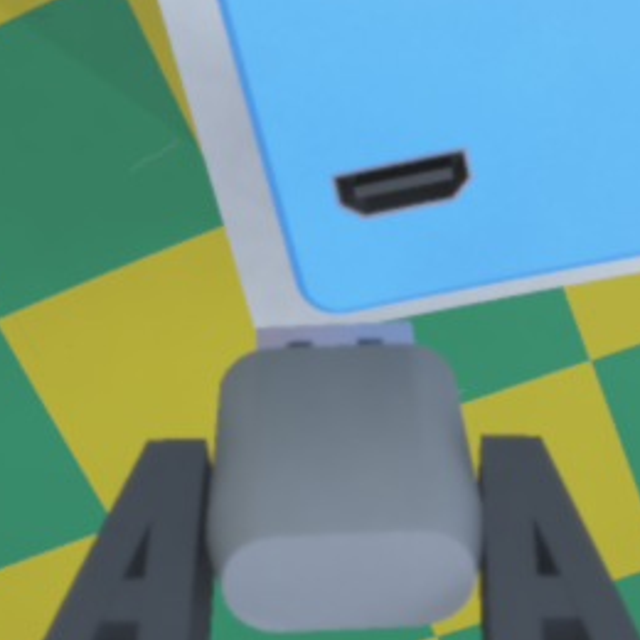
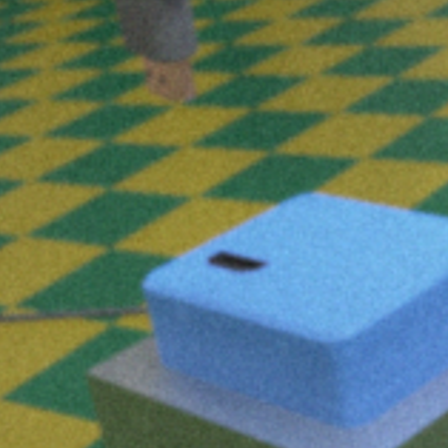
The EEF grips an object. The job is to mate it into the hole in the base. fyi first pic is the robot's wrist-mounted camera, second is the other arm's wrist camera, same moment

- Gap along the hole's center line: 35.4 mm
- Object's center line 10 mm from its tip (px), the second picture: (160, 45)
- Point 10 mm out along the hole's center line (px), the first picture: (404, 217)
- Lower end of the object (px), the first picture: (334, 345)
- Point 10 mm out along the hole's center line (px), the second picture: (224, 216)
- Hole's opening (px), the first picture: (403, 185)
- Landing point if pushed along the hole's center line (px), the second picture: (207, 259)
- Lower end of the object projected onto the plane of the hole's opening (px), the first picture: (345, 208)
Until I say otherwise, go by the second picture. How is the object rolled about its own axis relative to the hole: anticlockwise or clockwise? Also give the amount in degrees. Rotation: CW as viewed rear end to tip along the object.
12° clockwise
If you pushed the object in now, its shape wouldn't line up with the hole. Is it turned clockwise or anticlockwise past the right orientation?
It's turned clockwise past it.
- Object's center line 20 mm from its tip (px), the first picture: (341, 455)
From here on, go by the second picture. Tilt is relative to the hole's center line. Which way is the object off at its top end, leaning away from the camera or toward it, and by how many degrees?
Toward the camera, 3°
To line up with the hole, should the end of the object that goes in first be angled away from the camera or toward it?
toward
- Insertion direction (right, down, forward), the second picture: [0.18, 0.94, 0.28]
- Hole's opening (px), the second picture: (234, 262)
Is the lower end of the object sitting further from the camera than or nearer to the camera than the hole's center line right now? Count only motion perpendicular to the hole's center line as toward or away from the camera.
Further
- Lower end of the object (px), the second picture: (170, 94)
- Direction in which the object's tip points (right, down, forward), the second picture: [0.15, 0.93, 0.33]
